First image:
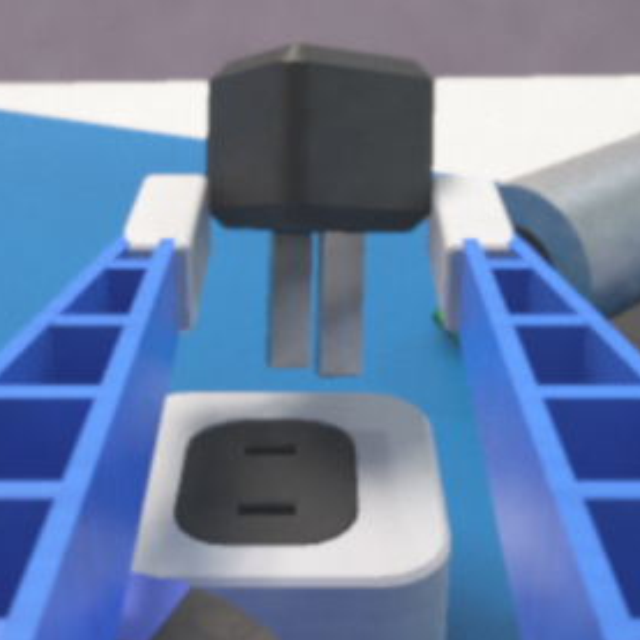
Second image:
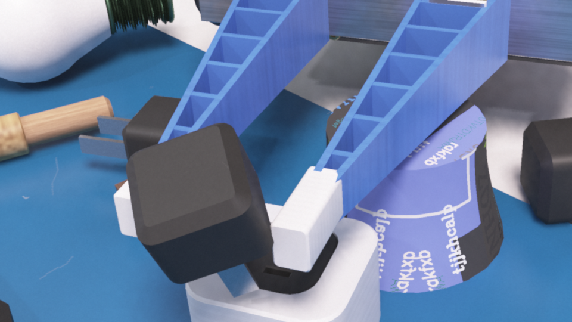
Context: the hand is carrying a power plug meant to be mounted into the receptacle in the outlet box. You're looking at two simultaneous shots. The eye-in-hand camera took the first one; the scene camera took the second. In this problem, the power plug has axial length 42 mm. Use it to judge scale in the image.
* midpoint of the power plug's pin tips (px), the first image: (312, 372)
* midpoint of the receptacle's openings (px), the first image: (268, 476)
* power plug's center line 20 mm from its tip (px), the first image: (315, 222)
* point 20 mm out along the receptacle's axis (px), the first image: (265, 331)
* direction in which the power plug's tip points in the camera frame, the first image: [-0.03, 1.00, -0.04]
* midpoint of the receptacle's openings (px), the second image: (286, 255)
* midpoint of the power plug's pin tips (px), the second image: (240, 268)
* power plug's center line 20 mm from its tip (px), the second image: (215, 227)
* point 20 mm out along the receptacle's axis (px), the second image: (280, 190)
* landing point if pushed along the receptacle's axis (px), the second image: (243, 289)
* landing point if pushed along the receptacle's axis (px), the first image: (312, 414)

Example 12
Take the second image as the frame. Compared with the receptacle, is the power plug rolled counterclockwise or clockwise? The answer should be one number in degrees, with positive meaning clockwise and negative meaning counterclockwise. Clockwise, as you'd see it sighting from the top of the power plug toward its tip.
-32

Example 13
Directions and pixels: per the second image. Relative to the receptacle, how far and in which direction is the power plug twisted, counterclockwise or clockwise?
It's twisted 32° counterclockwise.

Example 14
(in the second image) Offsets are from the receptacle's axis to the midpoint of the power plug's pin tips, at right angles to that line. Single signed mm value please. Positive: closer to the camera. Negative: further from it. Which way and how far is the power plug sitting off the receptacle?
10.7

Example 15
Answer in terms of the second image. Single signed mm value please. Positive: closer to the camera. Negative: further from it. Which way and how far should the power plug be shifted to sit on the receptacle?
-10.7

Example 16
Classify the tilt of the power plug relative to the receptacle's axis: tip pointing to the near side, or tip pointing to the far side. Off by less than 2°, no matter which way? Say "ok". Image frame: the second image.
far side

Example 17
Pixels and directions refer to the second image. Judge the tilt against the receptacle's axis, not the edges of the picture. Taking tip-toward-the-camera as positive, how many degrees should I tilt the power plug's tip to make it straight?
21 degrees

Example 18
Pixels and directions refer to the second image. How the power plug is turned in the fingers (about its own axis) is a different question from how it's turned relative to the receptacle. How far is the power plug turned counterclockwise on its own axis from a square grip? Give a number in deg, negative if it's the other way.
32

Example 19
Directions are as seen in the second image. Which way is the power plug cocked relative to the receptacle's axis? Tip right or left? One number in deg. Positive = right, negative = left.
12

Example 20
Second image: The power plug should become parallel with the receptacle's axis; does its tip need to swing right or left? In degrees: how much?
left, 12°
